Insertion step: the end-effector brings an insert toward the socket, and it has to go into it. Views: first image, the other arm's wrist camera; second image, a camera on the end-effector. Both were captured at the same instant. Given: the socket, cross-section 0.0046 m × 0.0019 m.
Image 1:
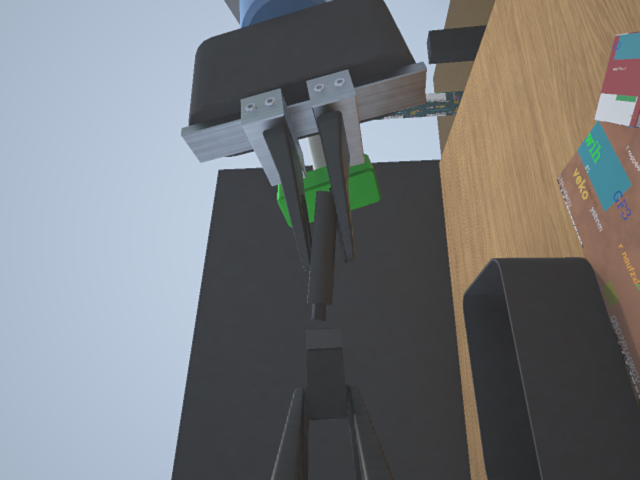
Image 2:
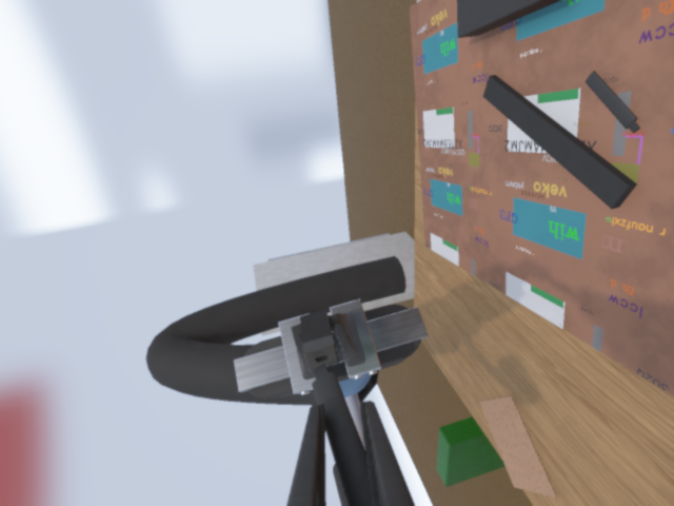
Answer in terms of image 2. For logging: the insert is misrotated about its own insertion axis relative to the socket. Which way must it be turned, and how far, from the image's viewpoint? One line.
clockwise 10 degrees
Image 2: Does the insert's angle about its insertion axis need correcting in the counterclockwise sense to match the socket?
No.
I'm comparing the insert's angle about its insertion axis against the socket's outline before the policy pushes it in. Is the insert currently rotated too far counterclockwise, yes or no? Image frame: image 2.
Yes.
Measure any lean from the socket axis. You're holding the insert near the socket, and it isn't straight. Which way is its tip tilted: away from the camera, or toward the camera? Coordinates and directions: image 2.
toward
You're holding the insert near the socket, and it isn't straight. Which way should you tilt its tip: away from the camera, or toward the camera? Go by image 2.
away
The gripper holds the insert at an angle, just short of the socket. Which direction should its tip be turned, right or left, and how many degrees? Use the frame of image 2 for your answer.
Right, 7 degrees
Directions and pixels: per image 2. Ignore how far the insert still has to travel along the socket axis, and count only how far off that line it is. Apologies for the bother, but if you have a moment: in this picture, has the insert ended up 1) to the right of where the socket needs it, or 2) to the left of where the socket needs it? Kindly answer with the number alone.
2
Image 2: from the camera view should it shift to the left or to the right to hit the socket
to the right
